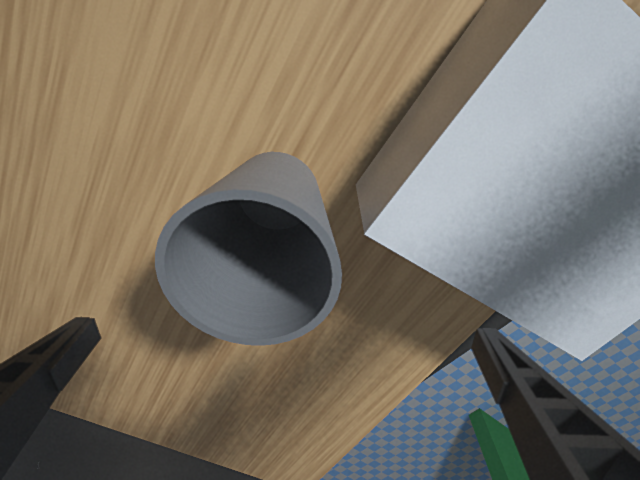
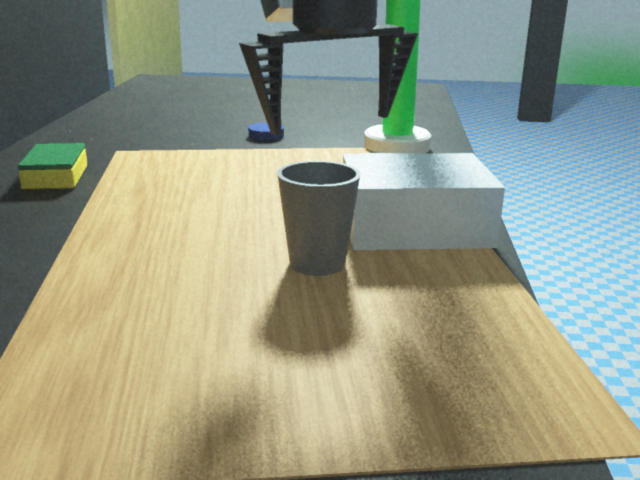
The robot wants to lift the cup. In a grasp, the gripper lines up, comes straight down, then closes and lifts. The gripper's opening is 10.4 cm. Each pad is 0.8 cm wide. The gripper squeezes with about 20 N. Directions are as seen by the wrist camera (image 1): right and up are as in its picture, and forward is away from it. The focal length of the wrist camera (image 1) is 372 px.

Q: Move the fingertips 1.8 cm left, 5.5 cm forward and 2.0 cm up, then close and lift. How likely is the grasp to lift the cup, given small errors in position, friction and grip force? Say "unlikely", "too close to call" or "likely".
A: likely

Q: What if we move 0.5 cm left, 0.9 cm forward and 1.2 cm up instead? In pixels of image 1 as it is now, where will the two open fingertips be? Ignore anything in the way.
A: [99, 281] and [443, 290]

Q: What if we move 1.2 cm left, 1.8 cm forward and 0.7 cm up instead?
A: [95, 292] and [413, 300]
